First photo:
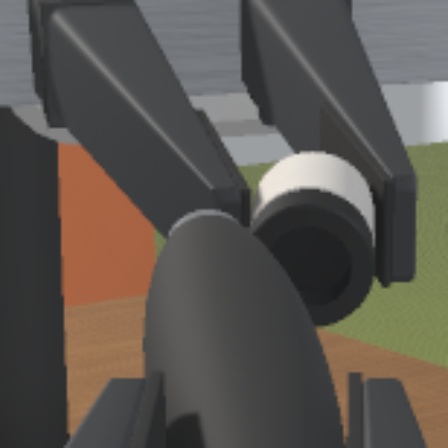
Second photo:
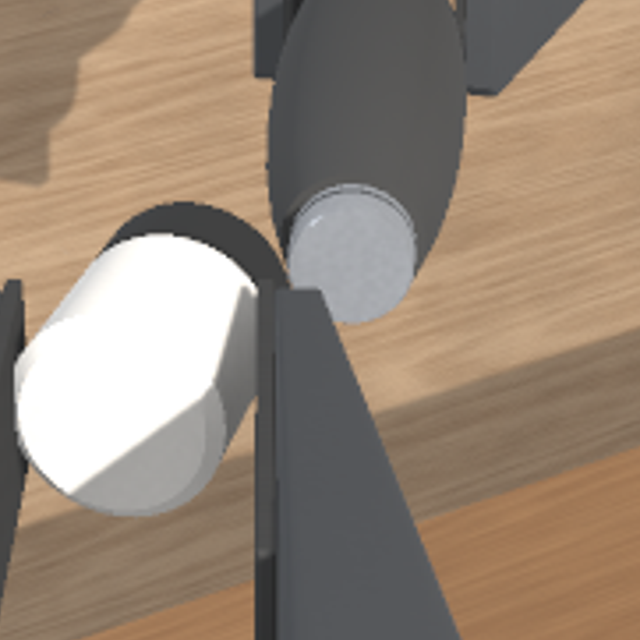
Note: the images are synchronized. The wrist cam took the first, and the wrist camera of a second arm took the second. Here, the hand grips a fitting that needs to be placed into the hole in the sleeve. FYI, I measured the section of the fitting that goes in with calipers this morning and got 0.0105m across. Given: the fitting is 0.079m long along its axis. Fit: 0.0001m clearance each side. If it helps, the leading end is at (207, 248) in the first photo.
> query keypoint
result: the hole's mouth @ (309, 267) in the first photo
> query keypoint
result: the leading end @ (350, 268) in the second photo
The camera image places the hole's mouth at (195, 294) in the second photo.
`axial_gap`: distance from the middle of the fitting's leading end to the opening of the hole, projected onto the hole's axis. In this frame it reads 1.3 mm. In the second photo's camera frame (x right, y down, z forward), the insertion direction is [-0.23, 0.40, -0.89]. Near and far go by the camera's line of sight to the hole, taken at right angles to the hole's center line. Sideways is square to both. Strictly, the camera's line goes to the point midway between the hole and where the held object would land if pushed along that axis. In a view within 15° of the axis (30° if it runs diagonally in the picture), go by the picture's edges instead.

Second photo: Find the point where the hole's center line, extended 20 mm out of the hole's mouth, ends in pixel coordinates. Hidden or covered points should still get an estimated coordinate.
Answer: (251, 206)

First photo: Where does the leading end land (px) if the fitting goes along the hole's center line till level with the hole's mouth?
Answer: (207, 244)

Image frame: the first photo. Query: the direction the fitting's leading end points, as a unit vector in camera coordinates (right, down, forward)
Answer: [-0.15, -0.42, 0.89]

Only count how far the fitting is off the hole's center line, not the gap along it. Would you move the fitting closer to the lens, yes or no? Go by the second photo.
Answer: No

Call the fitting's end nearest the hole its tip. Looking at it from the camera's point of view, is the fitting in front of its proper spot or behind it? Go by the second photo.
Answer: front

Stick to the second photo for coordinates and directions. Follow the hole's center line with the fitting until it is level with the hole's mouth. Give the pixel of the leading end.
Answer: (347, 274)

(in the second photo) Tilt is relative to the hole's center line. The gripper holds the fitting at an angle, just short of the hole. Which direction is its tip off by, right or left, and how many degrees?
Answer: Right, 7.8 degrees

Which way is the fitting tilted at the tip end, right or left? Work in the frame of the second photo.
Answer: Right

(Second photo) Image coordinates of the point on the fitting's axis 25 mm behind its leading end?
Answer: (362, 158)

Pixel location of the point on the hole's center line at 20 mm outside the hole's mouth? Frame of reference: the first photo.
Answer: (305, 327)

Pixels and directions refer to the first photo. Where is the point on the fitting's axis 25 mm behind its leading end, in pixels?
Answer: (223, 320)
